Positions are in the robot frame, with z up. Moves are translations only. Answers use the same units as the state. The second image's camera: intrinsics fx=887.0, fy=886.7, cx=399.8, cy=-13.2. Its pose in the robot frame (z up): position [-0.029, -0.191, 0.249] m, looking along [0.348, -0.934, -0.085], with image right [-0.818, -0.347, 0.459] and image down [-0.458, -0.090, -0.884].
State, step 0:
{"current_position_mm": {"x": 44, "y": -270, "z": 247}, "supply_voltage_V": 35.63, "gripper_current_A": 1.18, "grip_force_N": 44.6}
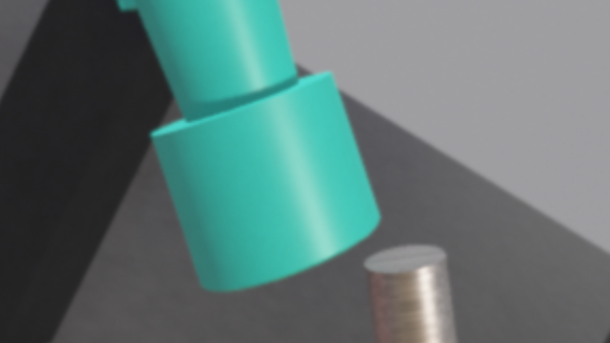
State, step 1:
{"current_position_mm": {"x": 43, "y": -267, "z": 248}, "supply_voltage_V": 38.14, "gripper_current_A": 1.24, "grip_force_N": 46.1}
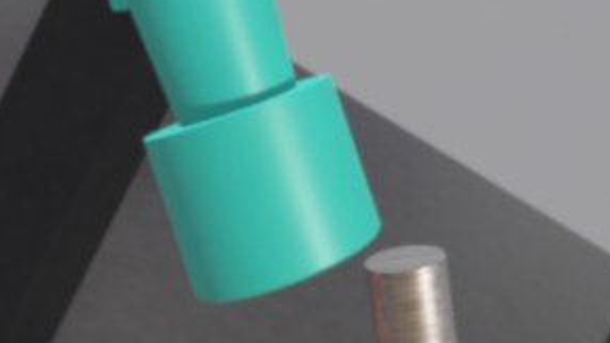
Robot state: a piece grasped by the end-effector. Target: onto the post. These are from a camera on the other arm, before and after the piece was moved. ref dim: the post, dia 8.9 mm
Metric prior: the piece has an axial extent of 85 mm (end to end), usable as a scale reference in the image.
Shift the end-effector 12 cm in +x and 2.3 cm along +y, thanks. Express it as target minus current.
{"x": 120, "y": 23, "z": 0}
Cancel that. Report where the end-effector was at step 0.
{"x": 44, "y": -270, "z": 247}
